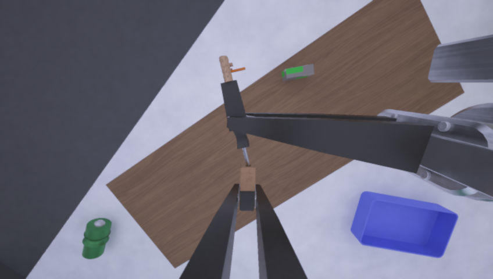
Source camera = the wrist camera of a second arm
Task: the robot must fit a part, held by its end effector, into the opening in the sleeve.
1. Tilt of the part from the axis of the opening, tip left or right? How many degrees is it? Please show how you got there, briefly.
Tip at (247, 164)
50 mm back along its center line: (228, 79)
If it were straight, that would be at (250, 79)
The difference has a component of 21.0 px left
At about 1.78 px/mm, that's 21.0 / 1.78 = 11.8 mm
Its back end leans asin(11.8 / 50) = 14° that way, so its tip points right
Final answer: Right, 14°

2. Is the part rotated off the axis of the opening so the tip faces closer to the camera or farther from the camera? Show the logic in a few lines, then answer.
If it were straight, the part would be seen about 79° from end-on
It's seen about 68° from end-on
Its back end leans 79 - 68 = 11° closer to the camera, so its tip points farther from the camera
Final answer: Farther
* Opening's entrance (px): (247, 165)
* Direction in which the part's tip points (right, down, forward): [0.21, 0.94, 0.26]
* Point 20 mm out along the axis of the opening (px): (248, 132)
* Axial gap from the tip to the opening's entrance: 0.7 mm
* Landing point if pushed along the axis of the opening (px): (247, 165)
